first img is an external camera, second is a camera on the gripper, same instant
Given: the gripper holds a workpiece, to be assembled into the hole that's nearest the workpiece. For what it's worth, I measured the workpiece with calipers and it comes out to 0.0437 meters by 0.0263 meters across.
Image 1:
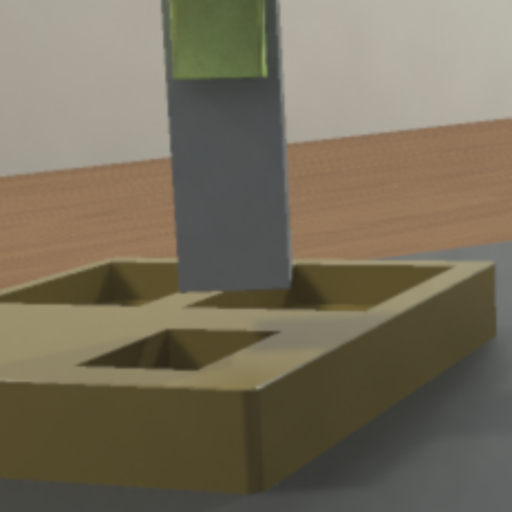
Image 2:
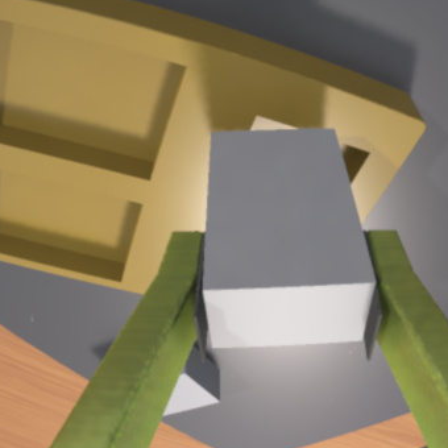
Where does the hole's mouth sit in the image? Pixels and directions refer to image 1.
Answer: (181, 348)
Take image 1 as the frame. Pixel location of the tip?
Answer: (238, 277)
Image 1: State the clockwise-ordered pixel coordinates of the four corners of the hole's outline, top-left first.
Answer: (72, 366), (168, 328), (281, 331), (196, 371)
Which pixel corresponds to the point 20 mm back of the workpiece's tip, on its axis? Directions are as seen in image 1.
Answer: (234, 197)
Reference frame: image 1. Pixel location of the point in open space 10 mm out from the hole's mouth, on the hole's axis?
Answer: (178, 308)
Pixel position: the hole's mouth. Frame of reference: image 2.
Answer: (299, 165)
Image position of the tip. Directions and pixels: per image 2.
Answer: (273, 159)
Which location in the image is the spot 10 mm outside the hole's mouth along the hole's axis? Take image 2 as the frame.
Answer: (302, 180)
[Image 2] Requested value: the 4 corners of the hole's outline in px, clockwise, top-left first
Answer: (256, 115), (370, 152), (335, 208), (228, 179)
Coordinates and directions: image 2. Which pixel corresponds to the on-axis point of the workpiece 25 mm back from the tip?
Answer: (277, 203)
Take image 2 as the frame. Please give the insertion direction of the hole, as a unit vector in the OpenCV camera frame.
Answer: [-0.05, -0.70, 0.71]
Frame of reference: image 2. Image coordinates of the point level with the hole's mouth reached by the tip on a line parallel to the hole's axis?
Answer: (270, 136)
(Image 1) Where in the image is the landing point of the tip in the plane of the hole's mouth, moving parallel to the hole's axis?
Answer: (242, 336)
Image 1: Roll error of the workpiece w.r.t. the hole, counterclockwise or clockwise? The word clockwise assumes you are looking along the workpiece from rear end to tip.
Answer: Counterclockwise
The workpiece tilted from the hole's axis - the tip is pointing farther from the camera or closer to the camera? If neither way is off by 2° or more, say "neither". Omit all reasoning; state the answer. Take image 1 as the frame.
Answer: neither
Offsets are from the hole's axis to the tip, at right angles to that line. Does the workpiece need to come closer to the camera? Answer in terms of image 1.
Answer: Yes.
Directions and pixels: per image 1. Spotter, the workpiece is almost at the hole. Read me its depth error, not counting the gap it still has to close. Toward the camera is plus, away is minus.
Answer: -10.7 mm
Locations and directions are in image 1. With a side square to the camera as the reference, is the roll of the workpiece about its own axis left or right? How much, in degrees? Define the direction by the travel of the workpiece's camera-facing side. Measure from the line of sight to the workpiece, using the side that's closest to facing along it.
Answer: 3° left
